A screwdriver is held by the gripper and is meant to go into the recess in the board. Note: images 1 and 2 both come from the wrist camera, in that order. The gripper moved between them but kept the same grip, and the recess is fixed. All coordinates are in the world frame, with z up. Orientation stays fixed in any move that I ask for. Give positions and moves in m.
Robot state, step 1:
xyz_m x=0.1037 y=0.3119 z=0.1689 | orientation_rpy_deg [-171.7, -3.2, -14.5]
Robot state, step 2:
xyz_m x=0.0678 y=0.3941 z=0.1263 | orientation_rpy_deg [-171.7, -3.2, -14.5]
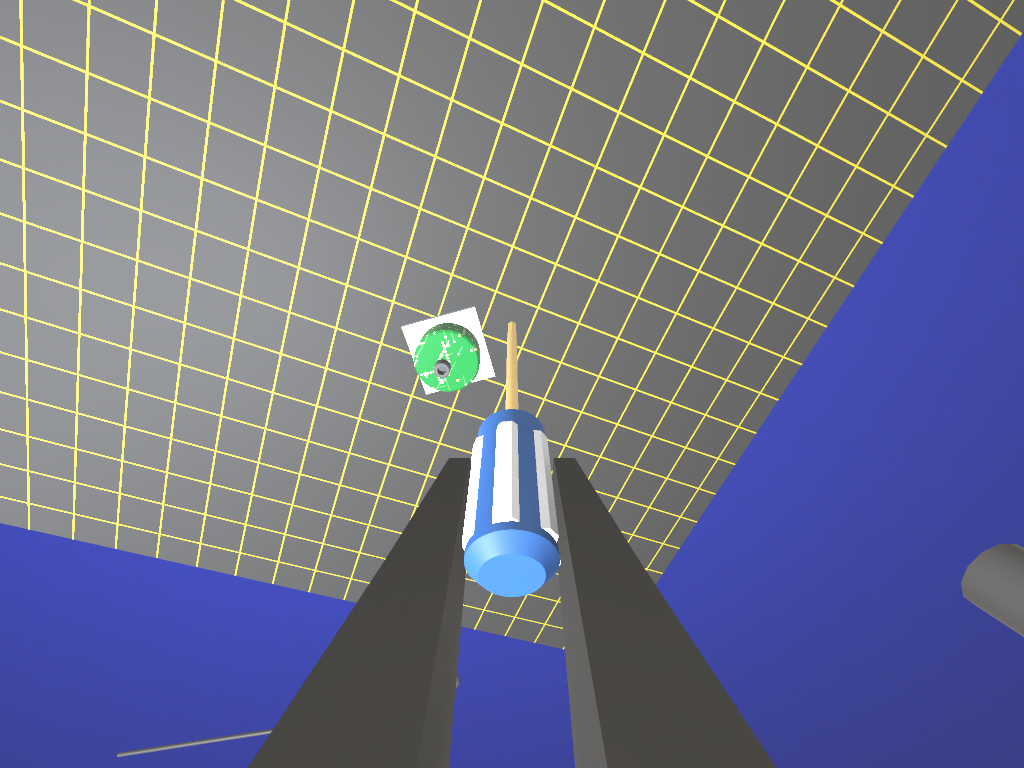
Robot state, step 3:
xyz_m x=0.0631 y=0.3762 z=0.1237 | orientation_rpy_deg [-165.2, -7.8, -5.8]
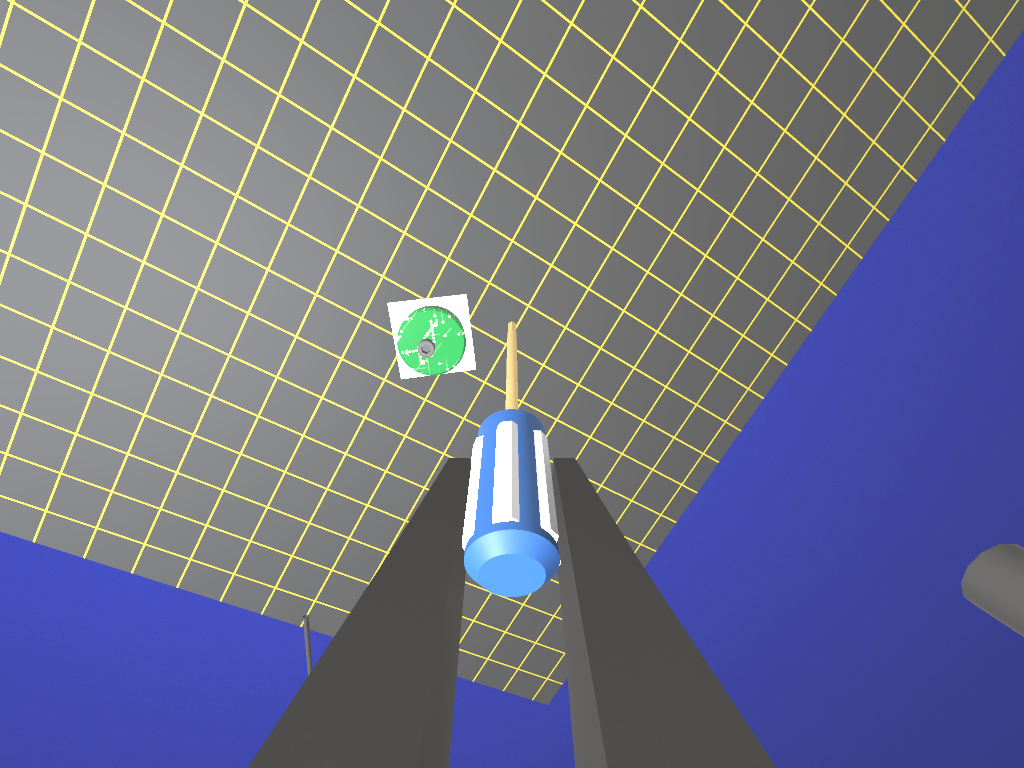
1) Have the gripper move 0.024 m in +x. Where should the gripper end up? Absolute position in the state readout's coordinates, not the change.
x=0.0871 y=0.3762 z=0.1237
